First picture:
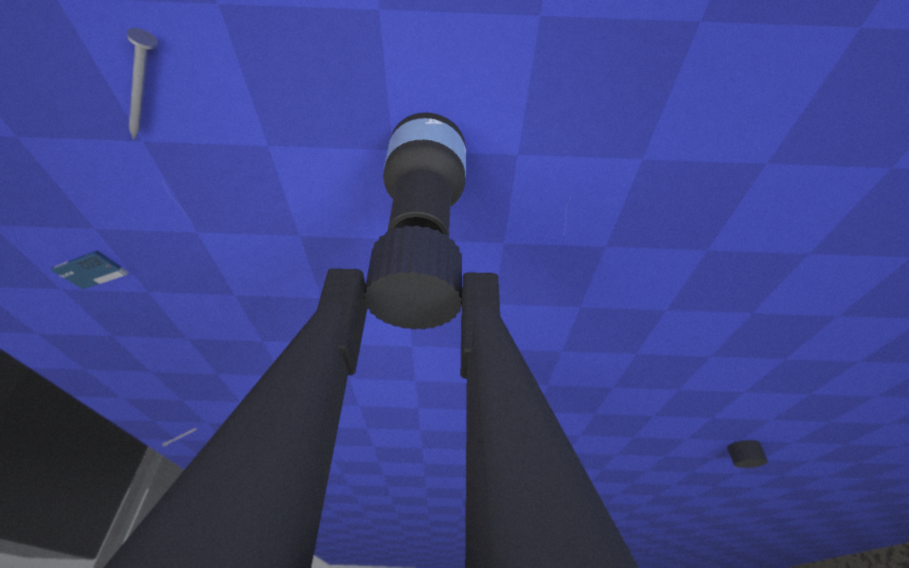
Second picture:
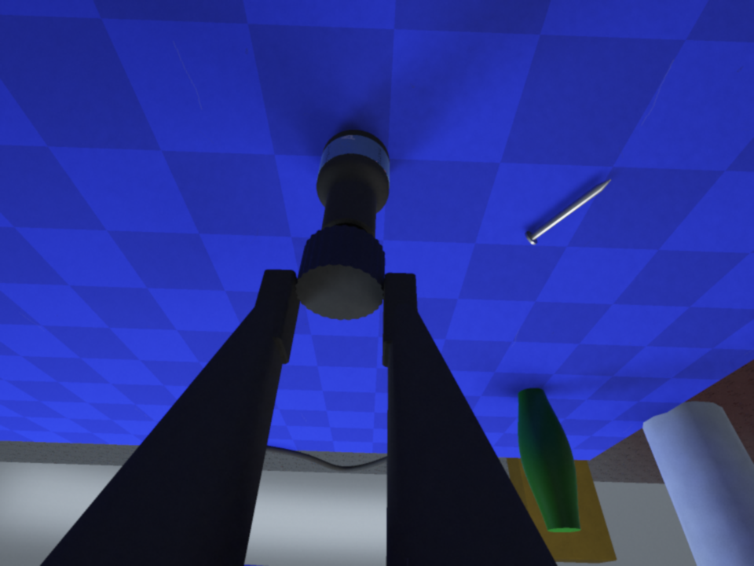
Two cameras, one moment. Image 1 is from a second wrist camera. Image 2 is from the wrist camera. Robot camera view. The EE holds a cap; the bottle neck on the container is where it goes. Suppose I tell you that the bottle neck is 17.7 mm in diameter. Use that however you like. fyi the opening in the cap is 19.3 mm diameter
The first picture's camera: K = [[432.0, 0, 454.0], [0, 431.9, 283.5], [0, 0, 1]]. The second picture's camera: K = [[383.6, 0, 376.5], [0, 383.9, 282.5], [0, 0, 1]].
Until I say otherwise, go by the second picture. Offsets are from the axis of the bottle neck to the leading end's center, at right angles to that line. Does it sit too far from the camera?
No.
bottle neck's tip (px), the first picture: (418, 236)
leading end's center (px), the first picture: (417, 258)
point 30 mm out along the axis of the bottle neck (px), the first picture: (408, 322)
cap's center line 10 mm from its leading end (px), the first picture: (414, 287)
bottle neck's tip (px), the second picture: (347, 239)
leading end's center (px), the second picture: (344, 256)
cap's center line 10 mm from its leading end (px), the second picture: (341, 280)
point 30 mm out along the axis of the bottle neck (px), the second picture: (339, 316)
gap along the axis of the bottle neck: 8.0 mm
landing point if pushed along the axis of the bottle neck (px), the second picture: (346, 237)
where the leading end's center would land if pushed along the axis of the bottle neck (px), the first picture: (419, 237)

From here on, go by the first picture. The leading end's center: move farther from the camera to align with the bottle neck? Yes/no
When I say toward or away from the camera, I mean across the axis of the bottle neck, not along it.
no
